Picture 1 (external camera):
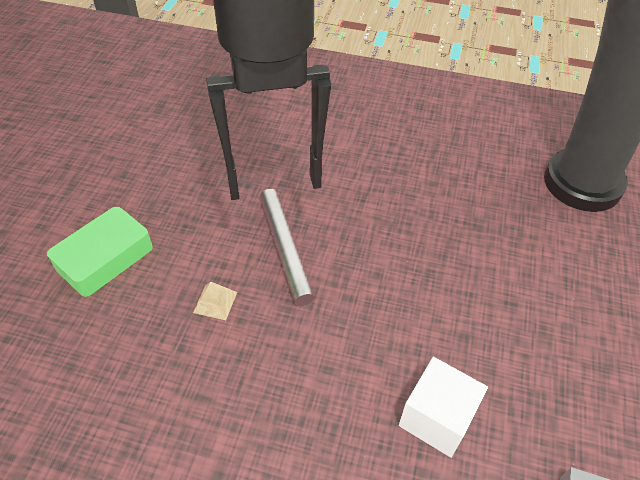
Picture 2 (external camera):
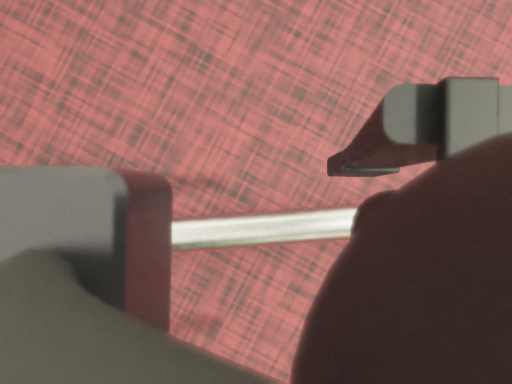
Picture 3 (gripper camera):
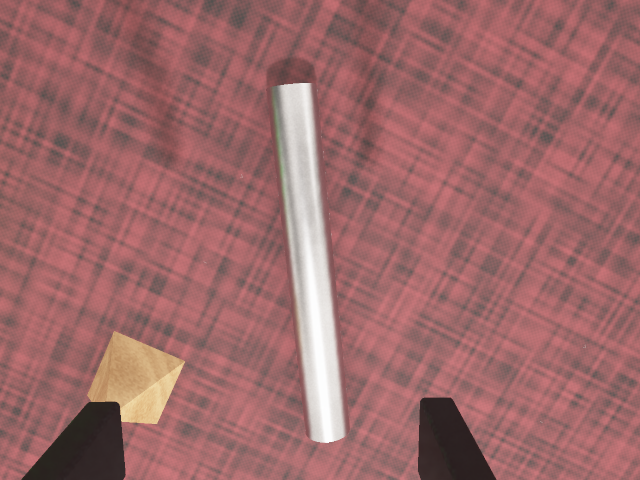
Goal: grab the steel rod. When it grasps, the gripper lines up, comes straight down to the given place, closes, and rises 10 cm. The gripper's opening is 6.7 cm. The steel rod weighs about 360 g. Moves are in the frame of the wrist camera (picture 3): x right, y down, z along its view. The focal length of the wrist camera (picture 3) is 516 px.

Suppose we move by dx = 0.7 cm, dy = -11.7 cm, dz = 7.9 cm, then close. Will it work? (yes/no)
no

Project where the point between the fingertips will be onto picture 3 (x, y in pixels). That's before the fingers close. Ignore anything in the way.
[309, 50]

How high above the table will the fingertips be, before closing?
1.3 cm
